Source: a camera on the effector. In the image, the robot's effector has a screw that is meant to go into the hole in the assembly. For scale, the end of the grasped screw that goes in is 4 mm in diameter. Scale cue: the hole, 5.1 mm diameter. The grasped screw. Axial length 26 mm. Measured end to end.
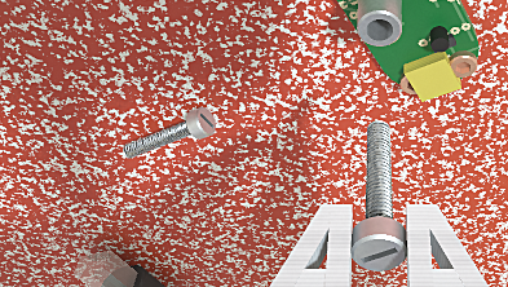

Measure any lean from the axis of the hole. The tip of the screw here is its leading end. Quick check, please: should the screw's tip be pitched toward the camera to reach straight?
Yes
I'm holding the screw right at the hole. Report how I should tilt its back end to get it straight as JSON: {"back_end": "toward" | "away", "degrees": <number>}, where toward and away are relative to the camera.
{"back_end": "away", "degrees": 7}
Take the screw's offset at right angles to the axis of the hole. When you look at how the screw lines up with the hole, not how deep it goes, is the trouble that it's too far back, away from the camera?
Yes
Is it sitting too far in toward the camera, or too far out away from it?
Too far out away from it
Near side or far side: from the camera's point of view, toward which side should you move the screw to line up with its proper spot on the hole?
Near side
